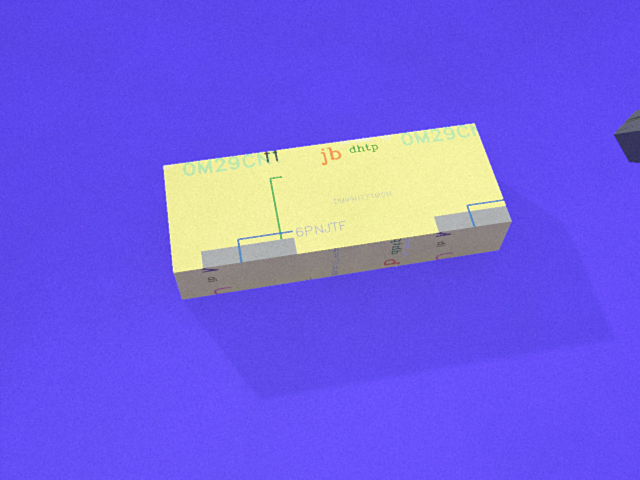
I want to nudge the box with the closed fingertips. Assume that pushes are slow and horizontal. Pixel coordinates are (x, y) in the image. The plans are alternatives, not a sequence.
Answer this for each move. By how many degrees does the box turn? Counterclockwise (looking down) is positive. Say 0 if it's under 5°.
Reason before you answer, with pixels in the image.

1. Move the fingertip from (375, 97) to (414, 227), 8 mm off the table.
Center of mass: (333, 208)
Looking along the push, its line passes 36 mm left of the center of mass.
Pushing on the left turns it clockwise.
Answer: -39

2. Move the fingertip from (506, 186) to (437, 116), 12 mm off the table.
Center of mass: (333, 208)
Looking along the push, its line passes 78 mm right of the center of mass.
Pushing on the right turns it counterclockwise.
Answer: 16

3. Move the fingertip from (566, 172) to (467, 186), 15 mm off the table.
Center of mass: (333, 208)
The line of the push goes through the center of mass.
That leaves almost no lever to turn it.
Answer: 0

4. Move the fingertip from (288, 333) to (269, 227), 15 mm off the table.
Center of mass: (333, 208)
Looking along the push, its line passes 31 mm left of the center of mass.
Pushing on the left turns it clockwise.
Answer: -17

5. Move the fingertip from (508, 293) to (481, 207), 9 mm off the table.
Center of mass: (333, 208)
Looking along the push, its line passes 71 mm right of the center of mass.
Pushing on the right turns it counterclockwise.
Answer: 13

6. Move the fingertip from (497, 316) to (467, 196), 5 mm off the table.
Center of mass: (333, 208)
Looking along the push, its line passes 67 mm right of the center of mass.
Pushing on the right turns it counterclockwise.
Answer: 18
